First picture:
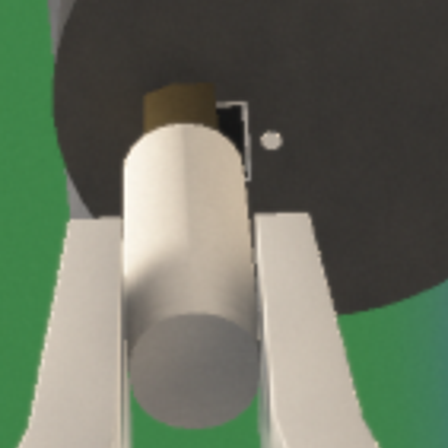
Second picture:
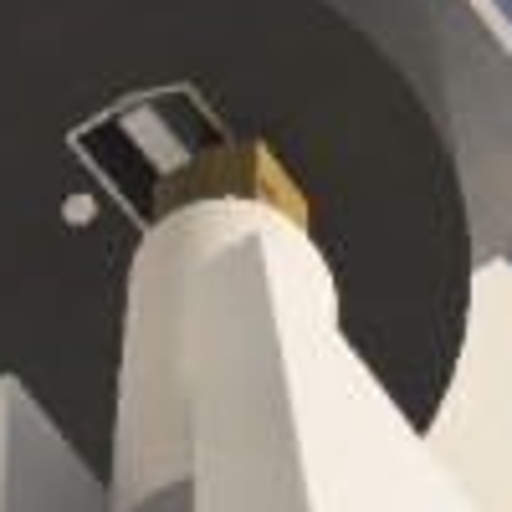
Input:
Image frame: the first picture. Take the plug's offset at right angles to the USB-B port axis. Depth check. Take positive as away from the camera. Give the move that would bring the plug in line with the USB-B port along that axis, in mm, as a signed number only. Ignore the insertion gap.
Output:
+4.4

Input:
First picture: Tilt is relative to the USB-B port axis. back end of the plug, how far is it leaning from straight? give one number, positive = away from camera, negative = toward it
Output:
+3°

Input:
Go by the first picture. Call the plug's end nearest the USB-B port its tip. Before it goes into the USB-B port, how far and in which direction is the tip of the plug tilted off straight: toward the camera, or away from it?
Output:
3° toward the camera

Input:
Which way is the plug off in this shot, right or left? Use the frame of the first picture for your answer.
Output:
It's off to the left.

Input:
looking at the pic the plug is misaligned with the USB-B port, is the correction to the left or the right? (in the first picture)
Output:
to the right

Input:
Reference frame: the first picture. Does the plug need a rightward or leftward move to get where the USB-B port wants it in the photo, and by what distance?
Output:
Rightward, 2.8 mm
